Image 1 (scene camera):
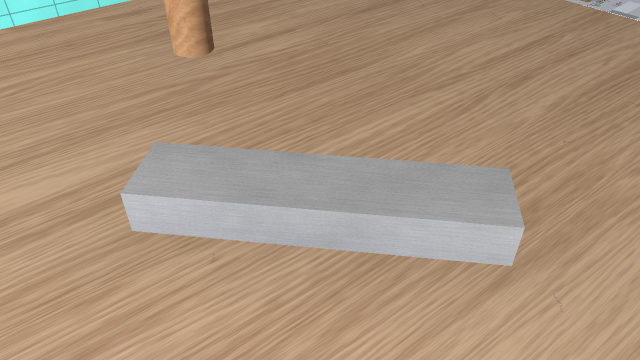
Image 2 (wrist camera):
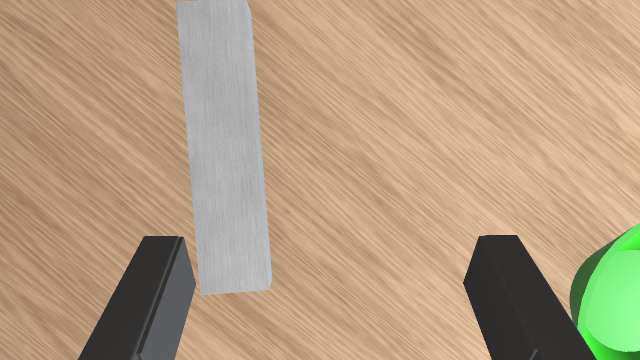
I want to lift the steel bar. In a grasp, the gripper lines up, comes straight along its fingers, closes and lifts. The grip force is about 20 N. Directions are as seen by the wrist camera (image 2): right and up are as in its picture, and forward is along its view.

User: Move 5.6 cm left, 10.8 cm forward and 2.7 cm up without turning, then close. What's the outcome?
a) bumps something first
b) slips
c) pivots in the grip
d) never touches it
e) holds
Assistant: e
